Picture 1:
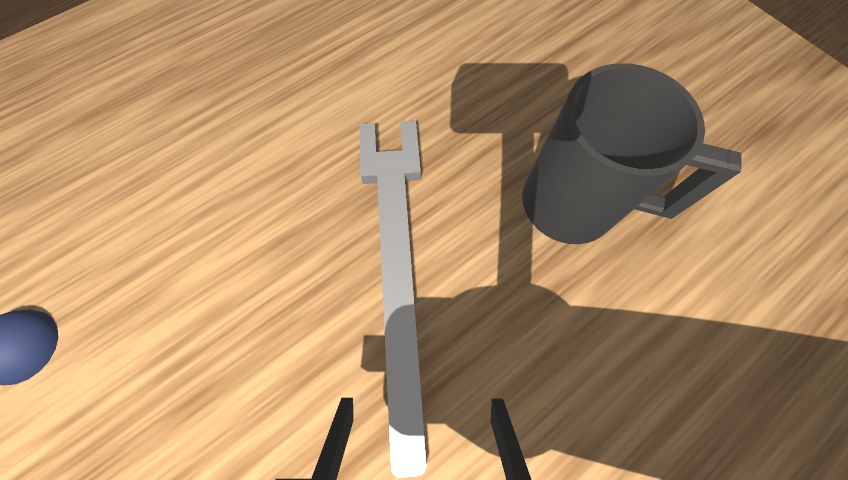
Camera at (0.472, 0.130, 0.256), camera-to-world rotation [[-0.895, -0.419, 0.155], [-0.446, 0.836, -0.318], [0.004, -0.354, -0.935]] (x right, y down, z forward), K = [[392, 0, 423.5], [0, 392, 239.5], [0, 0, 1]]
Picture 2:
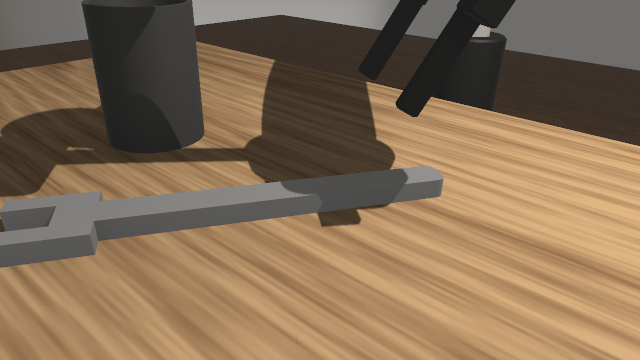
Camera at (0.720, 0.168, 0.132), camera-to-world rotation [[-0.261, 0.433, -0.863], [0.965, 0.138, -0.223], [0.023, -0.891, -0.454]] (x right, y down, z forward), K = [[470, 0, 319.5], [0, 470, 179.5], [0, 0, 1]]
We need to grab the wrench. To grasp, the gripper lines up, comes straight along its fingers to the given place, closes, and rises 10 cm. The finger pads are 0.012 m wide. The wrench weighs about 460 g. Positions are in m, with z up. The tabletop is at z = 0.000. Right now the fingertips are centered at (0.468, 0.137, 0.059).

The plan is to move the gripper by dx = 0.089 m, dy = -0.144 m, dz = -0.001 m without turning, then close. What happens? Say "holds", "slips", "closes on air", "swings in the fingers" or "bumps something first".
closes on air
